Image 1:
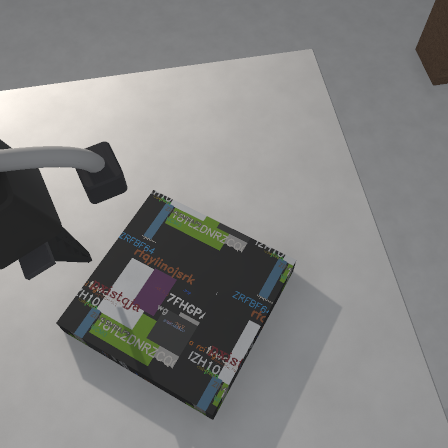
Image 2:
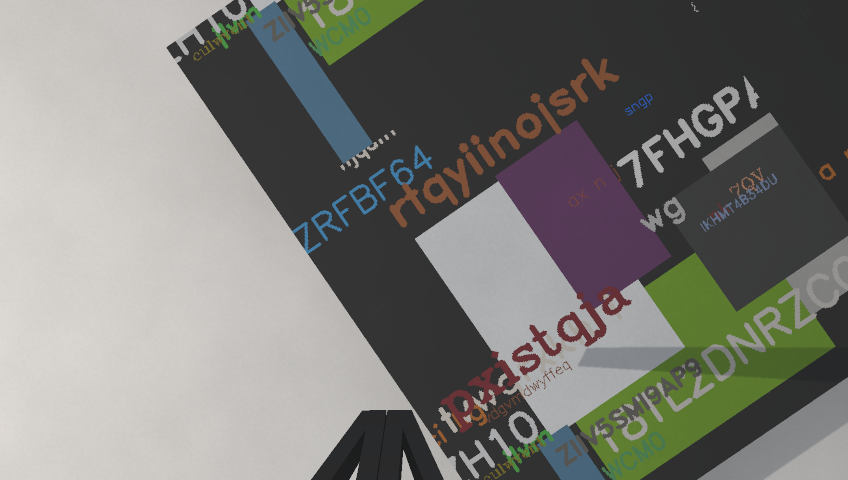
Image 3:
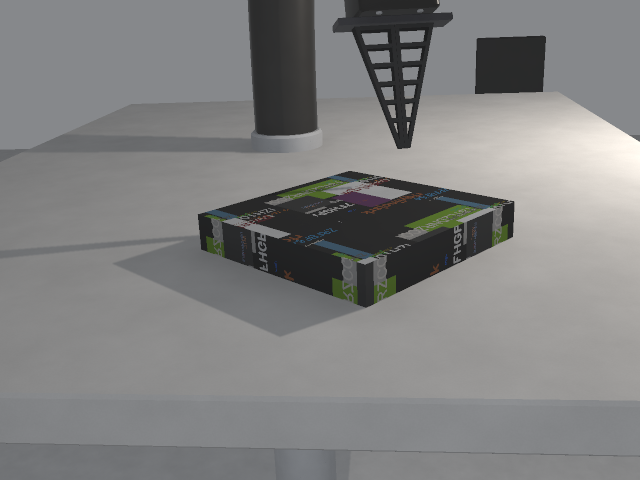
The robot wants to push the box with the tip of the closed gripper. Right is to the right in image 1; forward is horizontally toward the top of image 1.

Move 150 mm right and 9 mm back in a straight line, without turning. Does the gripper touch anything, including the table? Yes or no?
No
